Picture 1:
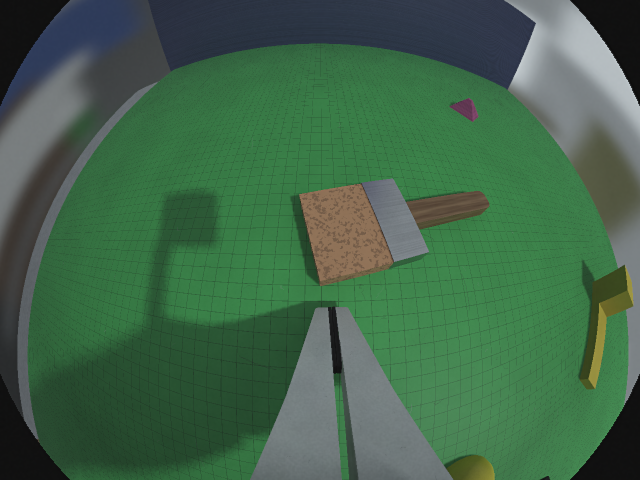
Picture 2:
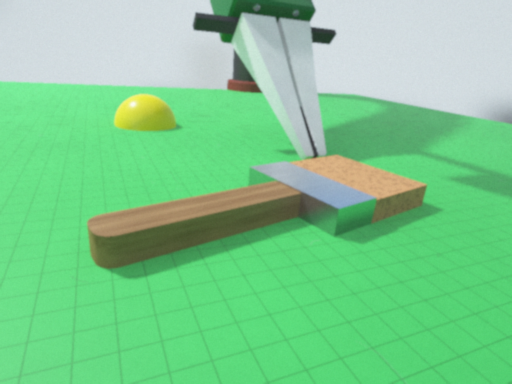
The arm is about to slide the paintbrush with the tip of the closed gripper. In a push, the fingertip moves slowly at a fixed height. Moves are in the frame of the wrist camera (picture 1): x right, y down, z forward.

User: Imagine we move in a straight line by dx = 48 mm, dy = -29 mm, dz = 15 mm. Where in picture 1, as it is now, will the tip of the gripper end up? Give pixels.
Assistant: [405, 255]

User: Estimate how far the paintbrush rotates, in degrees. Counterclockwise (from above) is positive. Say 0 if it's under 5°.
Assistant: 0

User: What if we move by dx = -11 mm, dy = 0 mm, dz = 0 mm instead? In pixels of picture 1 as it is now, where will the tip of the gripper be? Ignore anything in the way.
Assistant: [312, 310]

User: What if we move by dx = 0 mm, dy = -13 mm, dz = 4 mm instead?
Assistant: [331, 285]
